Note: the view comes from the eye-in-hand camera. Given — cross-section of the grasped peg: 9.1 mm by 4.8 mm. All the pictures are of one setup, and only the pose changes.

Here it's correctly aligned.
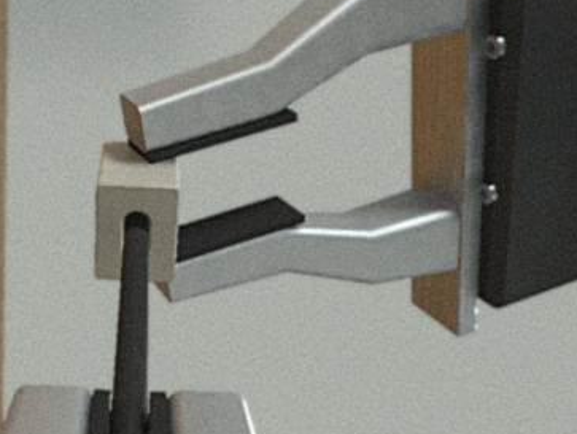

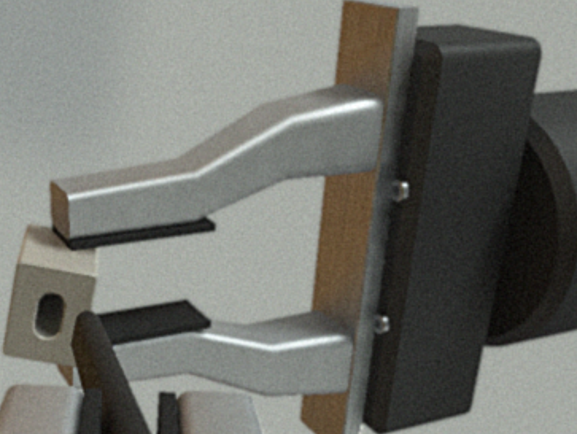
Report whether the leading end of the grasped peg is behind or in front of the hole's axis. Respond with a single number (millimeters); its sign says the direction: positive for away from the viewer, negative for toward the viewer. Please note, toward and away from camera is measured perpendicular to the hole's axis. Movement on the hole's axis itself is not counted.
0.9

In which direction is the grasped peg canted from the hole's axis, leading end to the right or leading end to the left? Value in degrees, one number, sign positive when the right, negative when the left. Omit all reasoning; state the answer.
-4

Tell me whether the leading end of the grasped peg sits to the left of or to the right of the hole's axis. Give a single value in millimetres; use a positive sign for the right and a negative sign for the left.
7.3

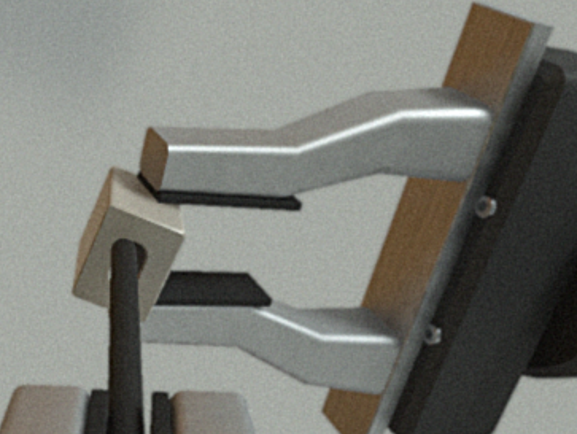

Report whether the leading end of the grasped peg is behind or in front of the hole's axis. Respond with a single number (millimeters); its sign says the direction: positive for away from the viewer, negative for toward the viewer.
-1.9

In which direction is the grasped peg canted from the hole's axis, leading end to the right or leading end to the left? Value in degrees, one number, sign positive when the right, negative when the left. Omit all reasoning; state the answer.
-1

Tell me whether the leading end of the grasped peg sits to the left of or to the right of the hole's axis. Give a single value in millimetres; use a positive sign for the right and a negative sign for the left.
-0.7
